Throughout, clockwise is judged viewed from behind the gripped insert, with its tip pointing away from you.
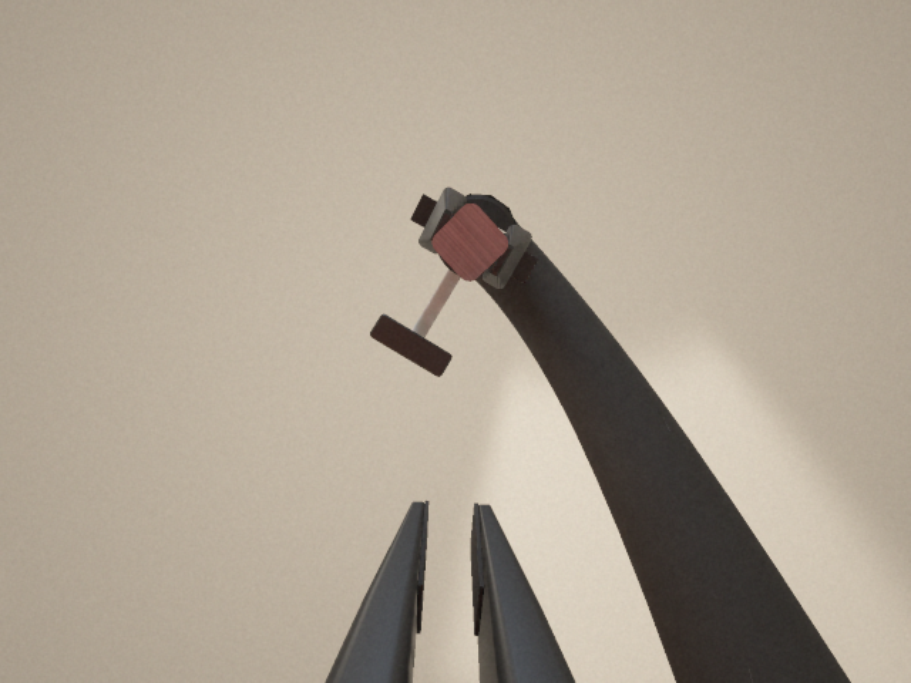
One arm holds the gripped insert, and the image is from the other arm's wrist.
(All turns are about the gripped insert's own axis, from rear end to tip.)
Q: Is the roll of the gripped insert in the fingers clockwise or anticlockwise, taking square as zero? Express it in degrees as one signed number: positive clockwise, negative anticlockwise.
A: -18
